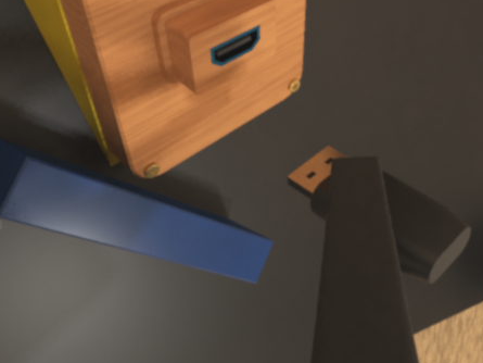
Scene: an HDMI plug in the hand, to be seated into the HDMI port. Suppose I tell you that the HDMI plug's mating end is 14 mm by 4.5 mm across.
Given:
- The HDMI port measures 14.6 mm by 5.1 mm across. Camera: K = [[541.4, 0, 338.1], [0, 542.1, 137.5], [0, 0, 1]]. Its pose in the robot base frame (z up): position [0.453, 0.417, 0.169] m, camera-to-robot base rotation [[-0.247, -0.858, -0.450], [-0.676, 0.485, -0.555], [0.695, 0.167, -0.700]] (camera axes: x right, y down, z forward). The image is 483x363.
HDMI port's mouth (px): (236, 47)
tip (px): (308, 166)
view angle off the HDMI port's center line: 51°
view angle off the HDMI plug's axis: 56°
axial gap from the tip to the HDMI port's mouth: 36.8 mm
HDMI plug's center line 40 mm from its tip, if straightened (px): (442, 271)
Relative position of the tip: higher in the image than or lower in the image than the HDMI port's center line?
lower
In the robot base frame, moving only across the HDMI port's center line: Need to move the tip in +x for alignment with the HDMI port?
yes
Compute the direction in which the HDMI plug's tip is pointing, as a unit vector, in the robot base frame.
[0.29, 0.00, -0.96]
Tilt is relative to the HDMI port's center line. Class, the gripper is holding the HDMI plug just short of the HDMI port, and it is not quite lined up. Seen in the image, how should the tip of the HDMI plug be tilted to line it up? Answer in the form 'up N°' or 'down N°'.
up 6°
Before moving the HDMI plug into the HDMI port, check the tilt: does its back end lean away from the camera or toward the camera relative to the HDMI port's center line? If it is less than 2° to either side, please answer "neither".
toward
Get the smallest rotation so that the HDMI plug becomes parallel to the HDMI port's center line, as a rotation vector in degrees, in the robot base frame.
[0, -9, 0]
